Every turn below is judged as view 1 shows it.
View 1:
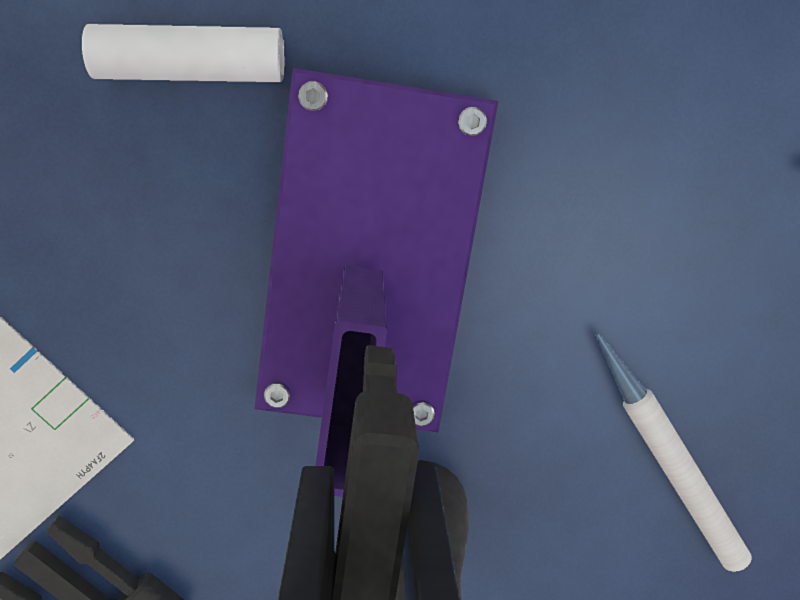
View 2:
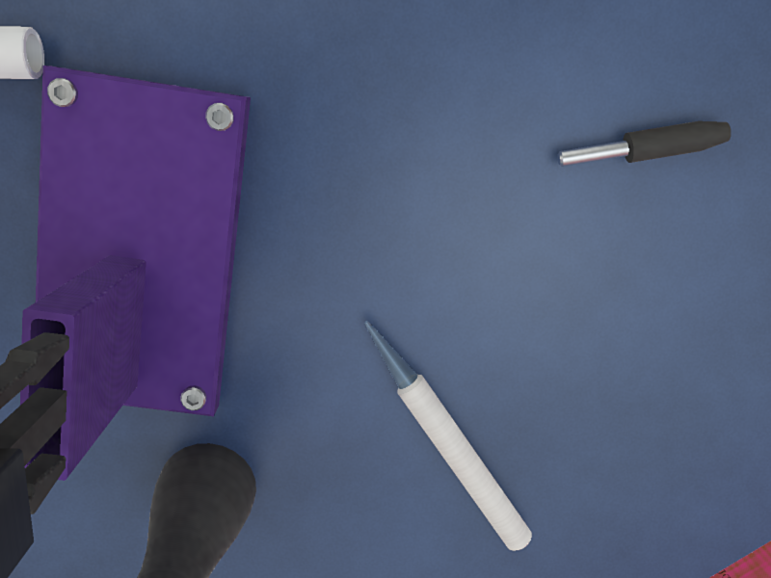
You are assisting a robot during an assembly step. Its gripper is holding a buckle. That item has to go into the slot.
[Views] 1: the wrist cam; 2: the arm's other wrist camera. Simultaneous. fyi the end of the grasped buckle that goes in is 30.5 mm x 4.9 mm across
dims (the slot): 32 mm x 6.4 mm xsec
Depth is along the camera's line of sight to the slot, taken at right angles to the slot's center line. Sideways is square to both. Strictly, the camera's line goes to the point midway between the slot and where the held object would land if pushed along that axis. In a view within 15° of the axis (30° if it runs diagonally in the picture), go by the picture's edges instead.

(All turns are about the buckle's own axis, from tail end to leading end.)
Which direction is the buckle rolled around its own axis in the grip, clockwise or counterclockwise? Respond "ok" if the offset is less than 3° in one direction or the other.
clockwise

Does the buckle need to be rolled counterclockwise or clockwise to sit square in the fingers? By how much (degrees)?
counterclockwise, 7°
